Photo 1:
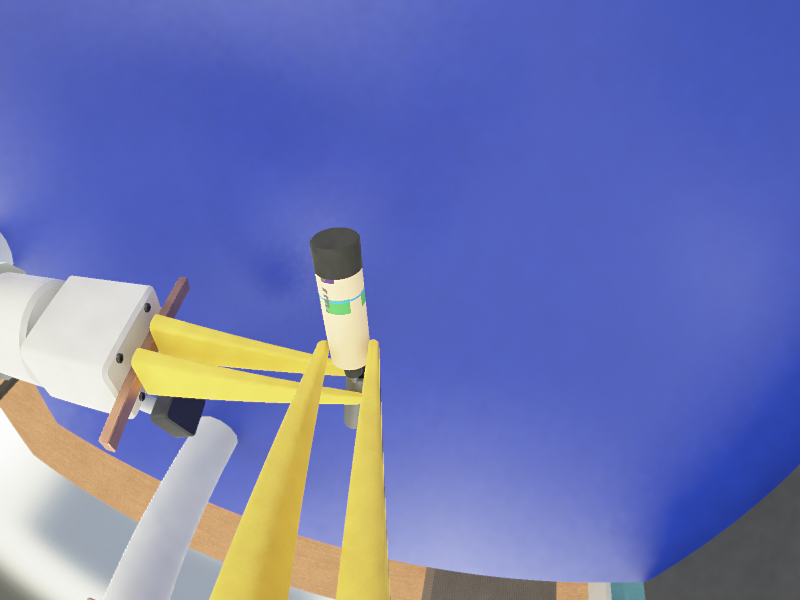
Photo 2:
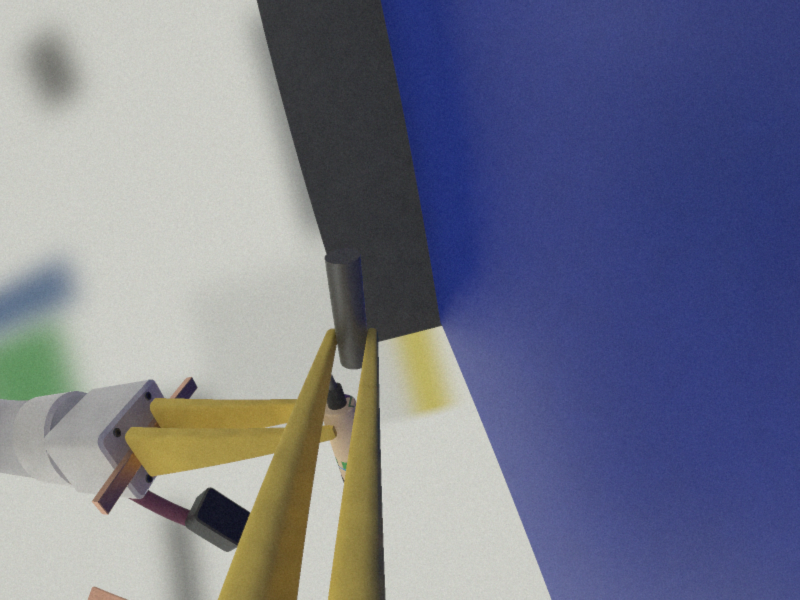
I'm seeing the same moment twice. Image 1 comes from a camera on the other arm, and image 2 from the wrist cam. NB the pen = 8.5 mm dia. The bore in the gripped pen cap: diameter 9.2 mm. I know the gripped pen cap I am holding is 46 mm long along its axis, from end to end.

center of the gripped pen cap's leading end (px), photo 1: x=359, y=370
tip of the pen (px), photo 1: x=355, y=380
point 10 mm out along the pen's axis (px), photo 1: x=357, y=395
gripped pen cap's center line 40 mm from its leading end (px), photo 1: x=354, y=413
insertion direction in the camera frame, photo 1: [-0.03, -0.80, -0.60]
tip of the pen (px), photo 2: x=329, y=375
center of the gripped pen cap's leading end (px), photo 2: x=355, y=359
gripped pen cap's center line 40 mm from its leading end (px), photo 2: x=344, y=271
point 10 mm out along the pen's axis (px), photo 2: x=324, y=355
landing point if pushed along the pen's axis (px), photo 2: x=358, y=373
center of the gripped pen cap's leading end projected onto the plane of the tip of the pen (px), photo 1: x=358, y=360

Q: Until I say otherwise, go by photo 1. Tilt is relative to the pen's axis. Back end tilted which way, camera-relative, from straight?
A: Away from the camera.

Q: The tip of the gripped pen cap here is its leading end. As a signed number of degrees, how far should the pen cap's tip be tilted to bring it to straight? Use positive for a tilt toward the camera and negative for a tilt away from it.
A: -9°

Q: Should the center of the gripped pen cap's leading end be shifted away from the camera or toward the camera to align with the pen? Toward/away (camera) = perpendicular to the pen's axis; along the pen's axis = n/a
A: toward

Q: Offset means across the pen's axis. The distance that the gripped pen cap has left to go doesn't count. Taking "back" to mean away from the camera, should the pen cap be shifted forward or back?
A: forward

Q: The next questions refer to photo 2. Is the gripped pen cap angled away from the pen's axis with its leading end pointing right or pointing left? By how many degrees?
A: left, 4°

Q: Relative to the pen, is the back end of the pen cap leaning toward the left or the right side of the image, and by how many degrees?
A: Toward the right side, 4 degrees

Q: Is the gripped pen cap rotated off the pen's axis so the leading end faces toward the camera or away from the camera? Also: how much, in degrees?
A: away, 11°

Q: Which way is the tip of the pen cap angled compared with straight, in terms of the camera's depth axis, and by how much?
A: Away from the camera, 11°
